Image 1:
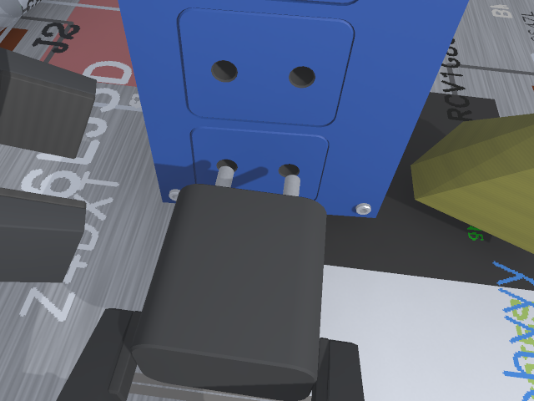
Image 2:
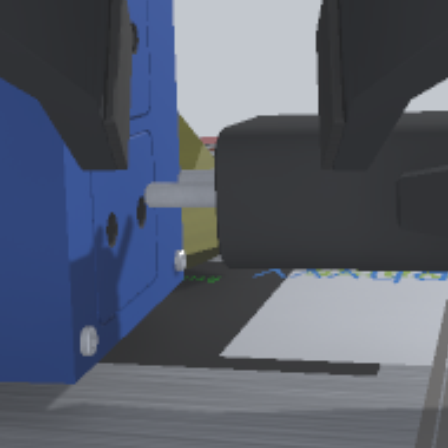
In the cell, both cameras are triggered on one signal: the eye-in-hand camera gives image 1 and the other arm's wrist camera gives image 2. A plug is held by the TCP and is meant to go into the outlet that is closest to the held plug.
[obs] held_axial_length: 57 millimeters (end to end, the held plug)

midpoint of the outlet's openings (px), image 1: (257, 168)
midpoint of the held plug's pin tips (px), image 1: (259, 174)
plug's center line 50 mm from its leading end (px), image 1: (228, 345)
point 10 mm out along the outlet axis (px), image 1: (255, 194)
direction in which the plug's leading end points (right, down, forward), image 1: [0.13, -0.79, 0.60]
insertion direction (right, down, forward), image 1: [0.06, -0.80, 0.60]
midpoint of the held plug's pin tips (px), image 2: (164, 187)
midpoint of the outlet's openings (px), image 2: (127, 220)
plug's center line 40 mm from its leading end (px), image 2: (373, 186)
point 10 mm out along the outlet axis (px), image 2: (177, 220)
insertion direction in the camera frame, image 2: [-0.98, 0.02, 0.21]
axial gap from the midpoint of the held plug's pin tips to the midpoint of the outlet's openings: 7.5 mm
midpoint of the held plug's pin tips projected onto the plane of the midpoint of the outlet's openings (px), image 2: (127, 187)
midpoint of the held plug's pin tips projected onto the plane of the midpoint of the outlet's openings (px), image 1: (261, 154)
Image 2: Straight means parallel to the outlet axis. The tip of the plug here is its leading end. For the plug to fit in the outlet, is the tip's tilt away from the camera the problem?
Yes
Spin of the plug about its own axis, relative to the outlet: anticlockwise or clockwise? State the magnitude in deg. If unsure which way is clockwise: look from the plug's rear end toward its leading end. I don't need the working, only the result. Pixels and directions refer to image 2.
0°
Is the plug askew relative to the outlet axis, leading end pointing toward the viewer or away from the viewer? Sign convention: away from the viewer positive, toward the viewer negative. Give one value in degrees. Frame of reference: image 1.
0
